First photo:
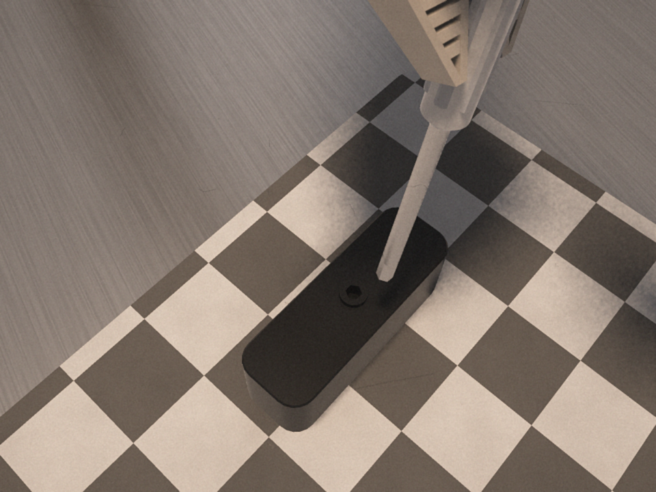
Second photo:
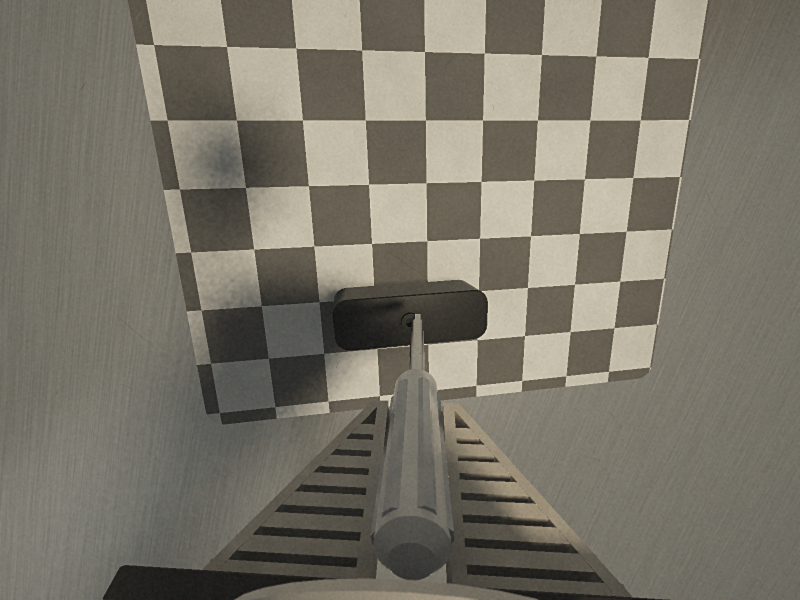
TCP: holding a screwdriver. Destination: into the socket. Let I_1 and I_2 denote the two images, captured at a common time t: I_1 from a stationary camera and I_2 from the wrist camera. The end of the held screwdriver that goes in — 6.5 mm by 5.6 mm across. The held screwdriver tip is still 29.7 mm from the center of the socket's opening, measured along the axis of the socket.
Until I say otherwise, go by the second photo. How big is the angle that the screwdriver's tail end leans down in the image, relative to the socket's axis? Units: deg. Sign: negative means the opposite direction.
0.7

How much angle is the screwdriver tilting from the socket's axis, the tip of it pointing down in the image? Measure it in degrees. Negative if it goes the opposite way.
-0.7

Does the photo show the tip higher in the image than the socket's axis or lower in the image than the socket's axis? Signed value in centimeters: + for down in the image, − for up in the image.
-1.21

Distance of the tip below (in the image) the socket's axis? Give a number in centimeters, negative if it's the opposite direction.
-1.21

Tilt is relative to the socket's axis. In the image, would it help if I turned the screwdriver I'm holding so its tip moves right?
No

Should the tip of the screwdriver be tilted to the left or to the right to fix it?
The tip should be tilted to the left.
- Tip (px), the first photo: (384, 275)
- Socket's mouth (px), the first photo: (353, 292)
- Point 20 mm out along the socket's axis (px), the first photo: (356, 269)
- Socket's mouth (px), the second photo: (410, 322)
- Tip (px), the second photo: (417, 318)
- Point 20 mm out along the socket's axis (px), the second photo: (416, 332)
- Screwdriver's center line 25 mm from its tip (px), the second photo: (417, 333)
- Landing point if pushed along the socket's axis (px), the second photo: (408, 304)
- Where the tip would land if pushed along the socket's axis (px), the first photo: (377, 308)

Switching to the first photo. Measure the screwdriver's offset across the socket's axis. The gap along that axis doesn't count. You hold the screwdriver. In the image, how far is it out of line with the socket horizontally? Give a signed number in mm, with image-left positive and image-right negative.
-10.8 mm

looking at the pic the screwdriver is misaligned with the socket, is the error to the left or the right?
to the right

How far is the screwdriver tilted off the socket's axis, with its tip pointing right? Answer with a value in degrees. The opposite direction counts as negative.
-5.9

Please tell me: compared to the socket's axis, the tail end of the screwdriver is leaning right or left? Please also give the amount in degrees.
Right, 5.9 degrees
